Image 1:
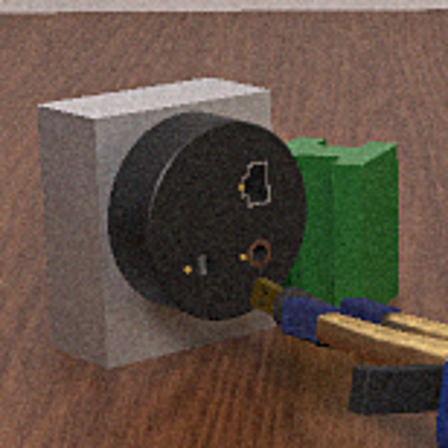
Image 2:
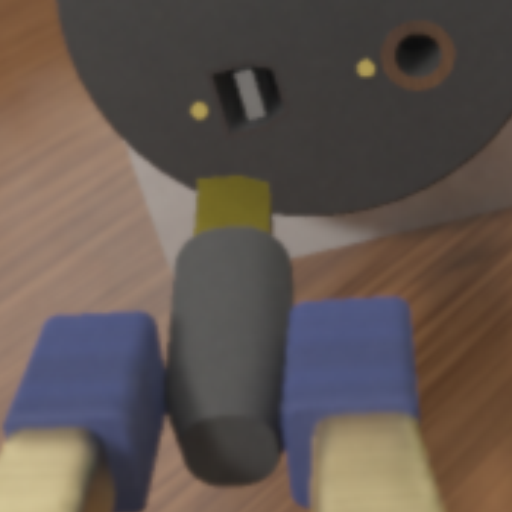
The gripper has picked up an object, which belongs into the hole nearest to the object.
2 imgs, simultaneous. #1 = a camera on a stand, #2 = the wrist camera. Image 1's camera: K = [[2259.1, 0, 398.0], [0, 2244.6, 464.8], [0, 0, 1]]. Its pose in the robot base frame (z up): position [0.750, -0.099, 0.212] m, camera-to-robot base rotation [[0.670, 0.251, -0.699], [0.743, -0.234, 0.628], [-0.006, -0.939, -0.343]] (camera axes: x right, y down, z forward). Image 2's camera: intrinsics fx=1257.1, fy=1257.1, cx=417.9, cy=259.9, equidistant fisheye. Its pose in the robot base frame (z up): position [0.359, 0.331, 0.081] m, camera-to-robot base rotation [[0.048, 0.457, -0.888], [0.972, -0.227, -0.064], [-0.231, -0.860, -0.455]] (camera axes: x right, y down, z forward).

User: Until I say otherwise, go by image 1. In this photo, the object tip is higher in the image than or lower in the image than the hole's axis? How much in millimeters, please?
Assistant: 2.3 mm lower
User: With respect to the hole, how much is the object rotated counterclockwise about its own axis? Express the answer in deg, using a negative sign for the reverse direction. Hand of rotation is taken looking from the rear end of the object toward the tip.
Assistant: -11
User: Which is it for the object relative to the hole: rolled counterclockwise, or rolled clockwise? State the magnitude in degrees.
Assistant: 11° clockwise
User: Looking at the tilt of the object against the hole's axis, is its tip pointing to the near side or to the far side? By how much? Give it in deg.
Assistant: 5° to the near side
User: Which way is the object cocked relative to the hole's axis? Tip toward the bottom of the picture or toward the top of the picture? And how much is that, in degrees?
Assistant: 8° up
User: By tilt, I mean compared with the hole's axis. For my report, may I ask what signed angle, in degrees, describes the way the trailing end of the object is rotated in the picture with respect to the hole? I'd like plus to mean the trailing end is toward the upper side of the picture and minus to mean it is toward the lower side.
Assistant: -8°
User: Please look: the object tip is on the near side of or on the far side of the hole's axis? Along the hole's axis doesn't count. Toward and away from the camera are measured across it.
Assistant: far side
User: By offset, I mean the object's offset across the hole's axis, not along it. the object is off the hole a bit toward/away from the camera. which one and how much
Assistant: away, 1.0 mm
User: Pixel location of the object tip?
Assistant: (261,291)
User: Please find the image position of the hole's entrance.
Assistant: (204,265)
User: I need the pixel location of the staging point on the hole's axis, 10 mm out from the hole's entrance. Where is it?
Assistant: (224,271)
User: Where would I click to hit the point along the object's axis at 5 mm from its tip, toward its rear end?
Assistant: (271,296)
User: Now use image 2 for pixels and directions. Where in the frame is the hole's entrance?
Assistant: (249,97)
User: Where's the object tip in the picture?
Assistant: (237,206)
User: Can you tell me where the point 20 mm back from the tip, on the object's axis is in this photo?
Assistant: (233,325)
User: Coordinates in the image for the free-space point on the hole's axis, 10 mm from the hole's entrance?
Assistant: (243,125)
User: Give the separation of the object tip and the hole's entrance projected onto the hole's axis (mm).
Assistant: 27.6
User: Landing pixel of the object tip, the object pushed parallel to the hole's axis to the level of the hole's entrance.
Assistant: (255,115)
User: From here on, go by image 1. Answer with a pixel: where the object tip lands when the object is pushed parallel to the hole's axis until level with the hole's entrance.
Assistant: (204,273)
